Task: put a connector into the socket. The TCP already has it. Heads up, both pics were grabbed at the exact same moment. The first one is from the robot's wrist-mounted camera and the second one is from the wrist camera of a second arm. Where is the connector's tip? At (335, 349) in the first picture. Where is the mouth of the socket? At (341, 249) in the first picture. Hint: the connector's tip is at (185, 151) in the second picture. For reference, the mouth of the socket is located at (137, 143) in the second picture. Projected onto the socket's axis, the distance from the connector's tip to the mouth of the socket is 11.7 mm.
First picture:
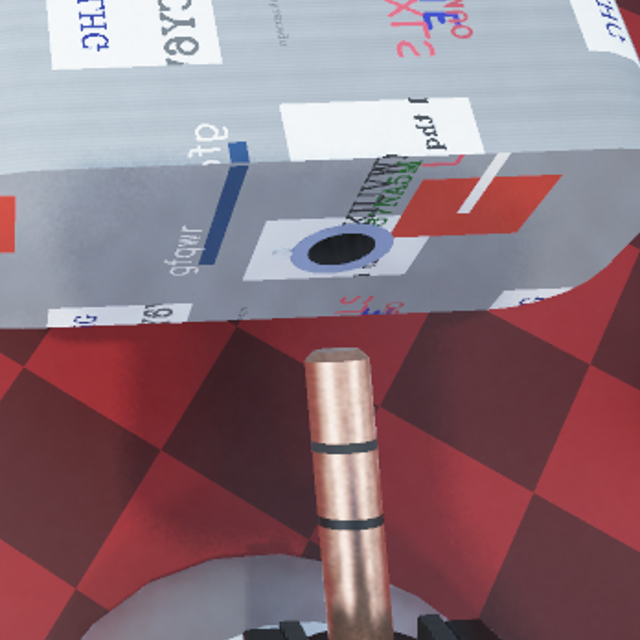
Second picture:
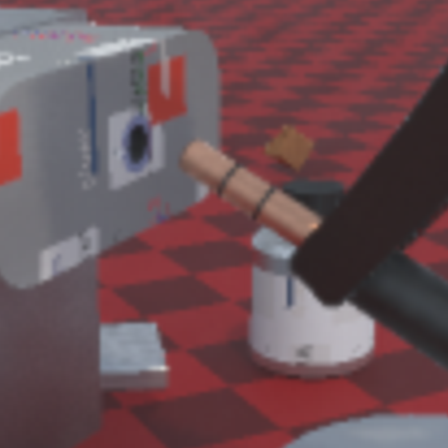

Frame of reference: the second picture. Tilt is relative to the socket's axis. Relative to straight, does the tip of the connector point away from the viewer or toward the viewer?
toward

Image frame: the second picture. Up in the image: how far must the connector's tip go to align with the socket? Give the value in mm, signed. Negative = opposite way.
0.5

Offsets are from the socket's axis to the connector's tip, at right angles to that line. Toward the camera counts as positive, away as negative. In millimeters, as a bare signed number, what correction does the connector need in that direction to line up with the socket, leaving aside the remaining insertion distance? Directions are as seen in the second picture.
-2.9

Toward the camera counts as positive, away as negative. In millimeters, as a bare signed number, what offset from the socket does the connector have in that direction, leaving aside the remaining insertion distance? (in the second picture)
2.9
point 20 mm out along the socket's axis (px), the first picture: (380, 427)
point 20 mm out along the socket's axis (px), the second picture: (236, 154)
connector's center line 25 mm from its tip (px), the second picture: (304, 230)
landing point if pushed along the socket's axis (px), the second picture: (128, 145)
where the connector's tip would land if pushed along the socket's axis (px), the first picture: (314, 249)
